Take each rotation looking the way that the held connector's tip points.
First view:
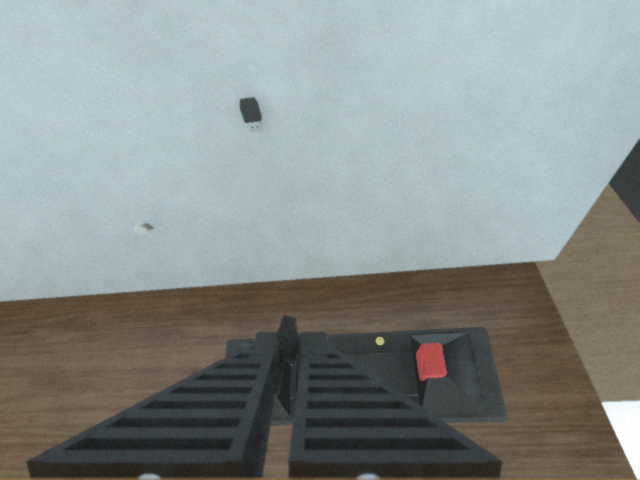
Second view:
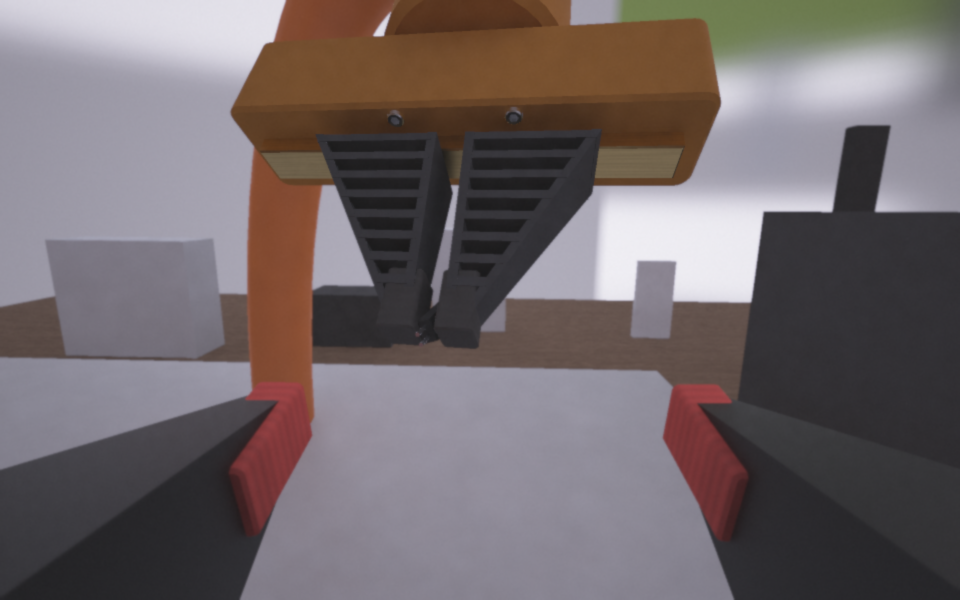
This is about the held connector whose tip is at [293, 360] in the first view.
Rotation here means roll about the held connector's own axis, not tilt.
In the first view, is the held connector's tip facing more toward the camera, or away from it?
away

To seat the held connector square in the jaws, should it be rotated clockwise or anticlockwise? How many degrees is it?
18 degrees anticlockwise

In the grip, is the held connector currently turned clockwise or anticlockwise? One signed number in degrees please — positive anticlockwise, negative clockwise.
-18
